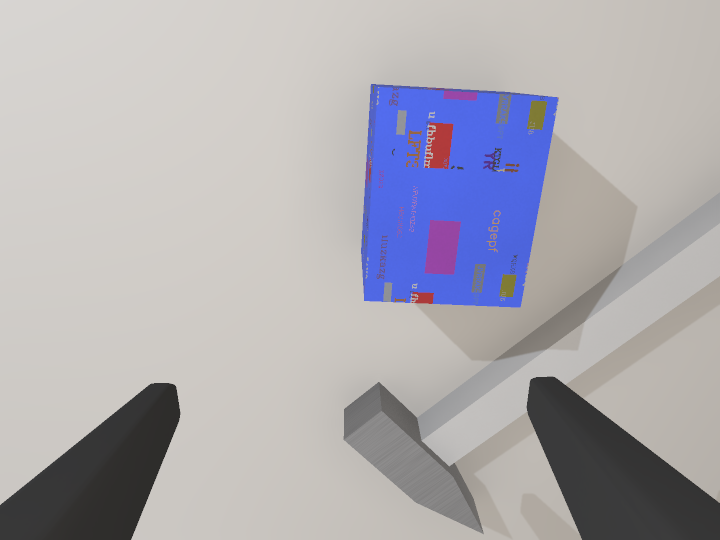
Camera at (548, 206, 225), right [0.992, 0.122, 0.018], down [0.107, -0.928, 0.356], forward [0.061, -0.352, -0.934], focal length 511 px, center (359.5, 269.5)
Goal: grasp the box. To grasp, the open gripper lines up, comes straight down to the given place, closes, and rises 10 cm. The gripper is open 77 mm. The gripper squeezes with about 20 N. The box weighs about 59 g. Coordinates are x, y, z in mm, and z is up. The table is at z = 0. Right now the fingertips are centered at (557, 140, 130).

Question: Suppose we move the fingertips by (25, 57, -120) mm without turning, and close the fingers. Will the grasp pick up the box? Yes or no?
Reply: Yes
